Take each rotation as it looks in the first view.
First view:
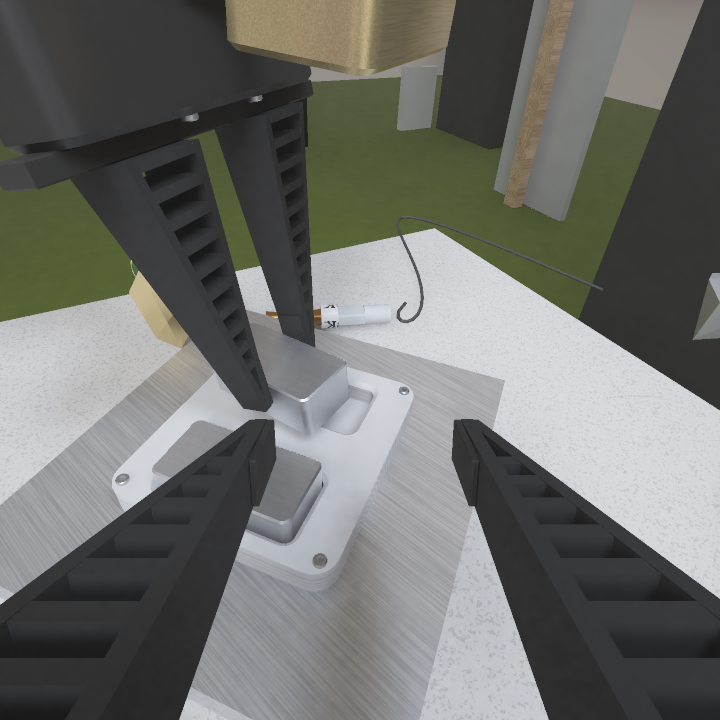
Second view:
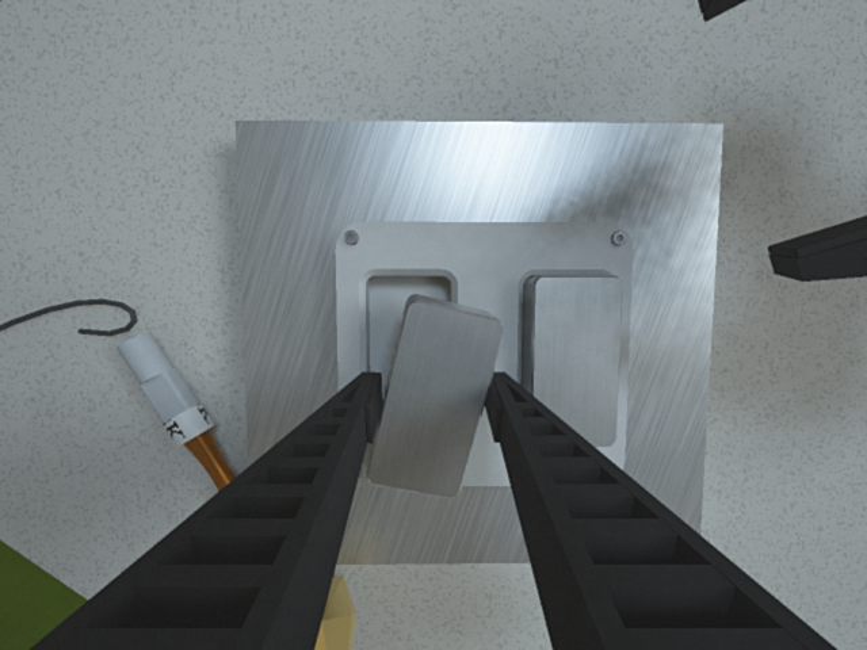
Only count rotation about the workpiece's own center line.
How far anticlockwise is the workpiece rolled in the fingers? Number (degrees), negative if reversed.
-13.9
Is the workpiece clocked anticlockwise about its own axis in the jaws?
No
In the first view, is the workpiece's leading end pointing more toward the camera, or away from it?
Away
